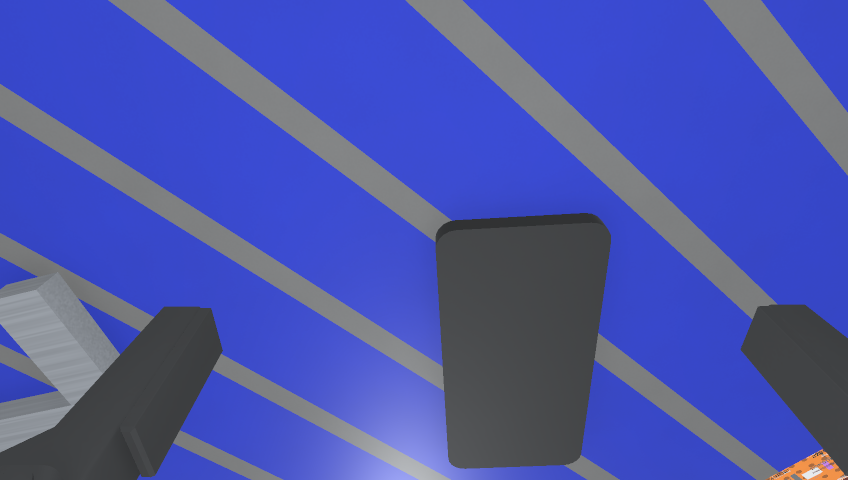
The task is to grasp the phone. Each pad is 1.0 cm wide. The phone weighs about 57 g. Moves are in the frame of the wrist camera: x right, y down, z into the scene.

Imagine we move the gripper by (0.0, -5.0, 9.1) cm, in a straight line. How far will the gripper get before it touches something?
About 9.5 cm

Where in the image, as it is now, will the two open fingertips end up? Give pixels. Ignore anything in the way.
(323, 150) and (585, 149)

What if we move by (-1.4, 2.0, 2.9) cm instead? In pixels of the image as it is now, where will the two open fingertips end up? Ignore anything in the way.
(212, 388) and (610, 388)

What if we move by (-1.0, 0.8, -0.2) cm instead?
(161, 373) and (699, 372)

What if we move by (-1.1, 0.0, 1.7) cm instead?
(201, 314) and (645, 313)

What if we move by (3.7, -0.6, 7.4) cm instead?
(420, 270) and (708, 269)

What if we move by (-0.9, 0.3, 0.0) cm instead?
(169, 345) and (698, 344)

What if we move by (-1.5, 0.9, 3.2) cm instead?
(212, 341) and (599, 340)
